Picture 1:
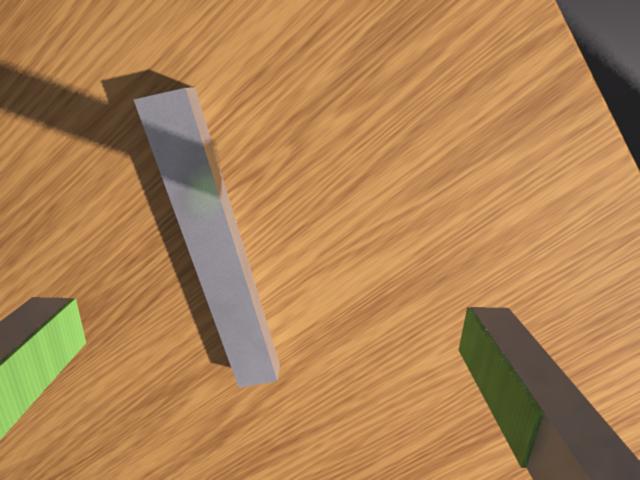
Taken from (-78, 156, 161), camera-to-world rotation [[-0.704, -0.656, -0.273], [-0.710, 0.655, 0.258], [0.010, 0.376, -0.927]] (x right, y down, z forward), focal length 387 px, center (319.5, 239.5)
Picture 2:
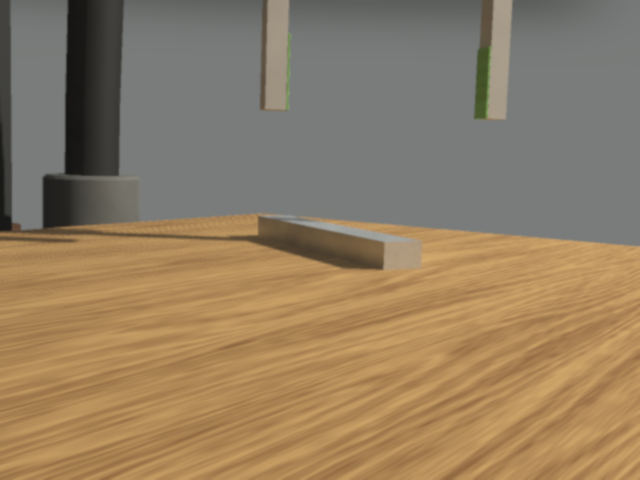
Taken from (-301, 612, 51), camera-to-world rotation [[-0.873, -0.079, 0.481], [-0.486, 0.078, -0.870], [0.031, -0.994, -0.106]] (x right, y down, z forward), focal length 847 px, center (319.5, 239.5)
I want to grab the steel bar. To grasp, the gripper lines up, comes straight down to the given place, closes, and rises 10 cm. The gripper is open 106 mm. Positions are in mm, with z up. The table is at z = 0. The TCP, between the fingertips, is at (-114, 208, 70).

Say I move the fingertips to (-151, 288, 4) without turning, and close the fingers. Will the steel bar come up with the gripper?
No

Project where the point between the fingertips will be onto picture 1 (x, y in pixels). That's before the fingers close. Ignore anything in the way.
(233, 384)
